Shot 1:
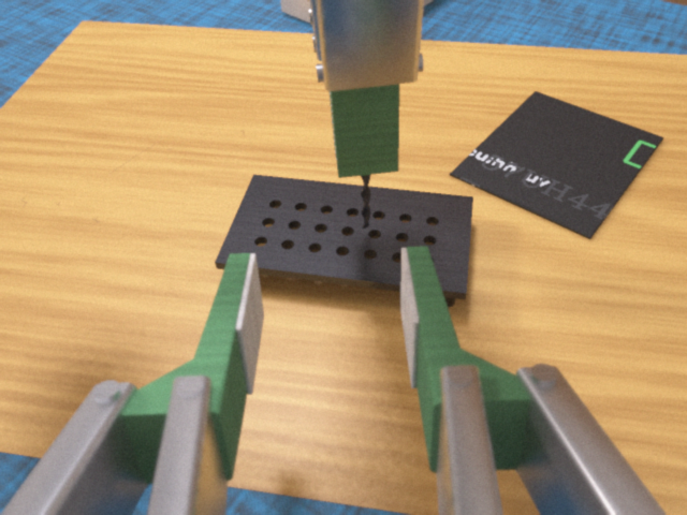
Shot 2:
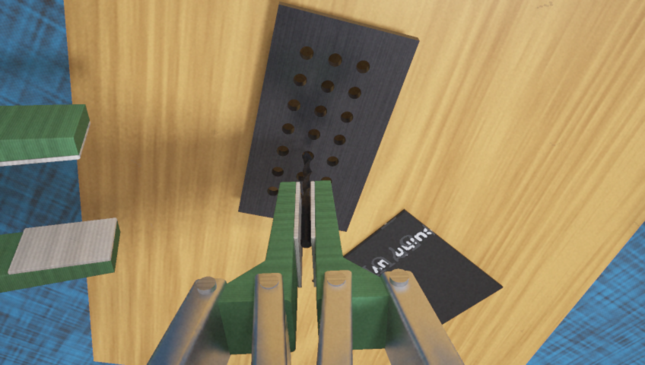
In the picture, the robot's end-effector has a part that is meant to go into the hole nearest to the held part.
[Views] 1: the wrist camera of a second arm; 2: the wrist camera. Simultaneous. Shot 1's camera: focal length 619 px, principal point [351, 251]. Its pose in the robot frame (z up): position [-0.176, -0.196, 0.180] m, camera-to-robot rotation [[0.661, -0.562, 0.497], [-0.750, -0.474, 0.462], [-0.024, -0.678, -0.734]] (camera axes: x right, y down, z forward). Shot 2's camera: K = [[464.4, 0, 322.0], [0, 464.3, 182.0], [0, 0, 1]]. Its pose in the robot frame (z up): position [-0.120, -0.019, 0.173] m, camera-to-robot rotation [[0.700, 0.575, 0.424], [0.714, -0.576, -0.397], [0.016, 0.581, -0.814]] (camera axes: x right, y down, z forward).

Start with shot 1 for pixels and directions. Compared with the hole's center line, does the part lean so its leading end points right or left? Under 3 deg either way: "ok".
ok
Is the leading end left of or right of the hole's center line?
Left
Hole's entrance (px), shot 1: [374, 234]
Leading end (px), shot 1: [365, 226]
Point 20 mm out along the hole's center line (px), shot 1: [374, 194]
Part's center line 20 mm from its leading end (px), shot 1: [365, 185]
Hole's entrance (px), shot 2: [307, 156]
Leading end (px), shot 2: [307, 155]
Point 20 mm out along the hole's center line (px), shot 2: [307, 185]
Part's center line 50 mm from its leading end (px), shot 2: [306, 242]
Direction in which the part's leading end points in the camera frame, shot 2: [-0.02, -0.58, 0.81]
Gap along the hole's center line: 4.6 mm
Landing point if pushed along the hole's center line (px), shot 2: [307, 149]
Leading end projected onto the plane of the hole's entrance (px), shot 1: [366, 234]
